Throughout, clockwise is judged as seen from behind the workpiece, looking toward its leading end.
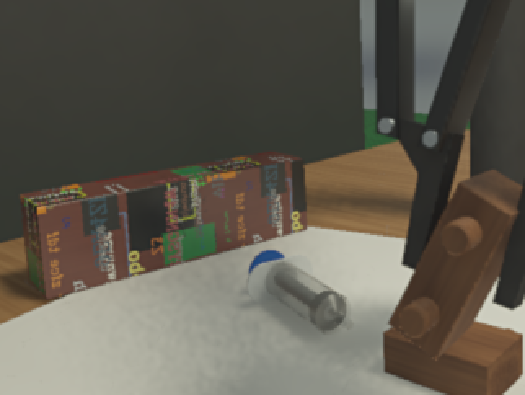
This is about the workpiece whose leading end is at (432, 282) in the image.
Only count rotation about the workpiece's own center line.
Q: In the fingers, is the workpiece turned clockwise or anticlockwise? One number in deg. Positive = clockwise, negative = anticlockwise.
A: -14.7
